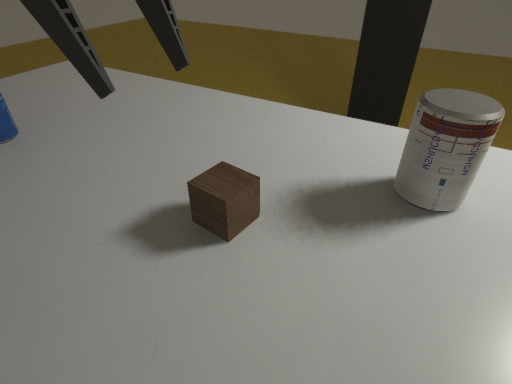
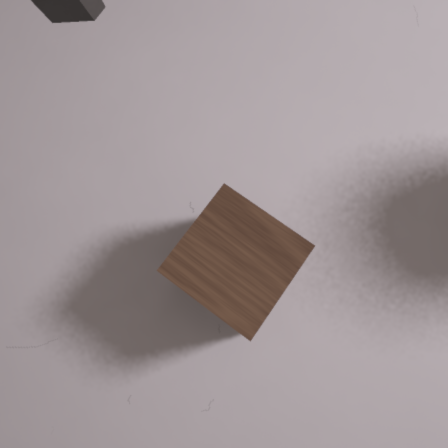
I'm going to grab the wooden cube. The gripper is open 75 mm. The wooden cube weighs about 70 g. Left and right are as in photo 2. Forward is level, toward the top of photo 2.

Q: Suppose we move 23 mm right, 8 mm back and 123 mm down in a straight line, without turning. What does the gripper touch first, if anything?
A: The wooden cube
